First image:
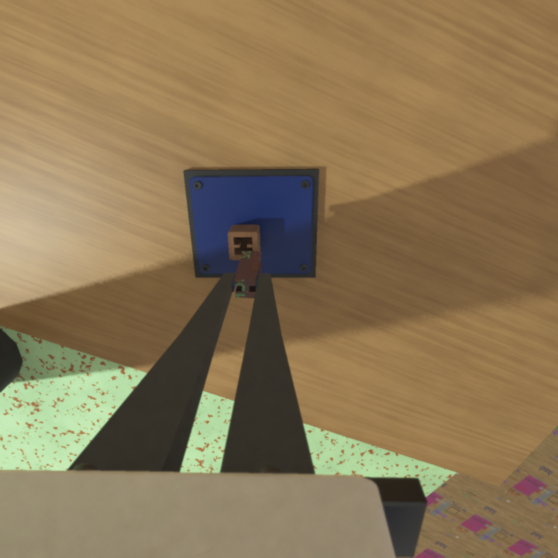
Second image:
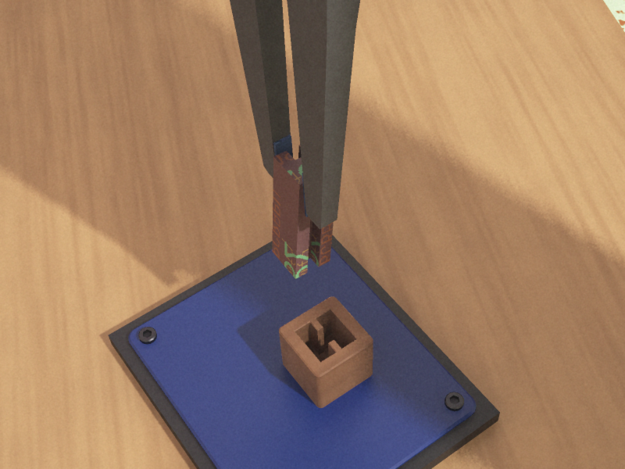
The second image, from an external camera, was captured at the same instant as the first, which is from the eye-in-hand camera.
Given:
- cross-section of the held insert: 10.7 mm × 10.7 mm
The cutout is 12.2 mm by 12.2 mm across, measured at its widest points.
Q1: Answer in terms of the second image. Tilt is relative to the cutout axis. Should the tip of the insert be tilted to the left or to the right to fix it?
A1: The tip should be tilted to the right.
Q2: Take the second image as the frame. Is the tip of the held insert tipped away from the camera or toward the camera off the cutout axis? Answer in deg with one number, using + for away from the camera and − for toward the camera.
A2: -2
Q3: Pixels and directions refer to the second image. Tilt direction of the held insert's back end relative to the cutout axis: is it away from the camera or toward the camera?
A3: away
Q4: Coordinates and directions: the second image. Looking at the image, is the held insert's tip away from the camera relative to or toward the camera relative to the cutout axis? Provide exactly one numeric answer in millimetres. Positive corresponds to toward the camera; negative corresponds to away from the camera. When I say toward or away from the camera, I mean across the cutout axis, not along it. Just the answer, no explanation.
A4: -6.3
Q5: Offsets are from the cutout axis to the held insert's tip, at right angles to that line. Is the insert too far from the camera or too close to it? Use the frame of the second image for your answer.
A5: Too far from the camera, by 6.3 mm.
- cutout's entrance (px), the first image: (243, 246)
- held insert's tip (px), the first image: (251, 259)
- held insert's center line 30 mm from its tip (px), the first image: (246, 284)
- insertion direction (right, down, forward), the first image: [0.02, -0.40, 0.92]
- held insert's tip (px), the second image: (300, 256)
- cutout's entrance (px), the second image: (325, 334)
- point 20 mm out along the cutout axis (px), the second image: (323, 293)
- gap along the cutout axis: 28.2 mm
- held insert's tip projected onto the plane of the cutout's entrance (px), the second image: (305, 316)
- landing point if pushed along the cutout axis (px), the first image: (255, 244)
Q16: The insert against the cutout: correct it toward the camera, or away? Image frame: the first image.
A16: away
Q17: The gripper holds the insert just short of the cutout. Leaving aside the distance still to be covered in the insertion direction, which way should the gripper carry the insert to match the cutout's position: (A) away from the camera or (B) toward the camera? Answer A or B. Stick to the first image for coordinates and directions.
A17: A
